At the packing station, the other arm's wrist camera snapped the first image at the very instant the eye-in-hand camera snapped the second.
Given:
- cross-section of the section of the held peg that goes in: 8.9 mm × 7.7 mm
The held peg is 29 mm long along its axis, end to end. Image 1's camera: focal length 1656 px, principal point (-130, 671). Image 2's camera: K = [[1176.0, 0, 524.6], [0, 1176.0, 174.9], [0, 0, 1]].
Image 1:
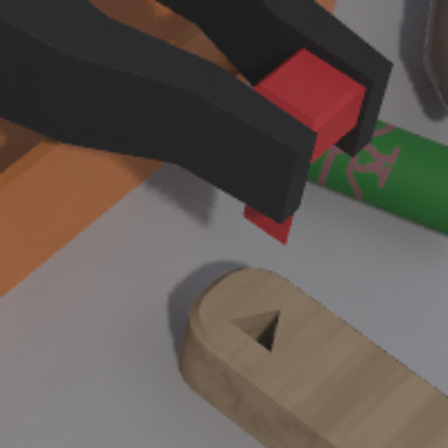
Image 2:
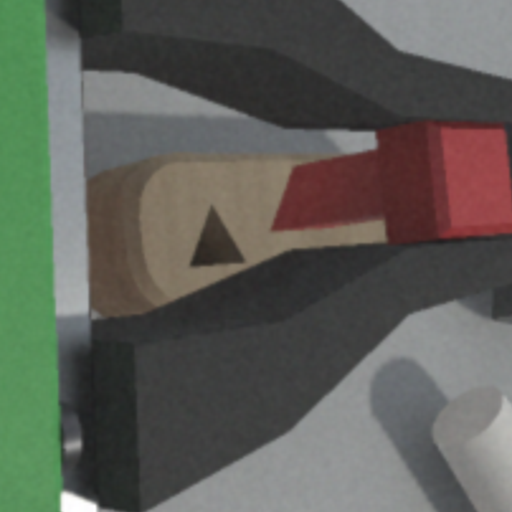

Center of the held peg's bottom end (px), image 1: (274, 222)
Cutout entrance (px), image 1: (260, 327)
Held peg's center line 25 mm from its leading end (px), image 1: (303, 104)
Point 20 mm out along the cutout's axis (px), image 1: (285, 247)
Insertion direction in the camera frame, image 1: [0.00, 0.45, 0.89]
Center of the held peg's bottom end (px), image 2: (297, 208)
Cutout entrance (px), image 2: (216, 244)
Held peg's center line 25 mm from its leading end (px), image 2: (451, 181)
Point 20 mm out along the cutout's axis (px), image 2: (319, 224)
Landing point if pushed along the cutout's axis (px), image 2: (188, 231)
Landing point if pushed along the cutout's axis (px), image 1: (248, 307)
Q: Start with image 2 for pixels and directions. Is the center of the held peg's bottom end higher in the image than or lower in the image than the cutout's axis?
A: Higher
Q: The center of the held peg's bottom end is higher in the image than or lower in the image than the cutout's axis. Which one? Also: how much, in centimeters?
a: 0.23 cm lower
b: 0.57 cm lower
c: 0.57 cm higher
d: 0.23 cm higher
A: d
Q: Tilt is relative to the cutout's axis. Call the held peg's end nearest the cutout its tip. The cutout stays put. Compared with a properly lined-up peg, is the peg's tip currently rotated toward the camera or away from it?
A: The tip is rotated 2° away from the camera.
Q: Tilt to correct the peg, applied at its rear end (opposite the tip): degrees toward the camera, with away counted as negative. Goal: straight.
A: -2°
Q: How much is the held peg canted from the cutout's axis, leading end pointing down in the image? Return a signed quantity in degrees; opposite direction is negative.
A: -1
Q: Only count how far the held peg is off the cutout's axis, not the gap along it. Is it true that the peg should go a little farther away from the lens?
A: Yes
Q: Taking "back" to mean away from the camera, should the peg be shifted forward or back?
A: back
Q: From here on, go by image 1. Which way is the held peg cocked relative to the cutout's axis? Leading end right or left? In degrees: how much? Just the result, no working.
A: Right, 2°
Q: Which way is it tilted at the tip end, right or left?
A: right
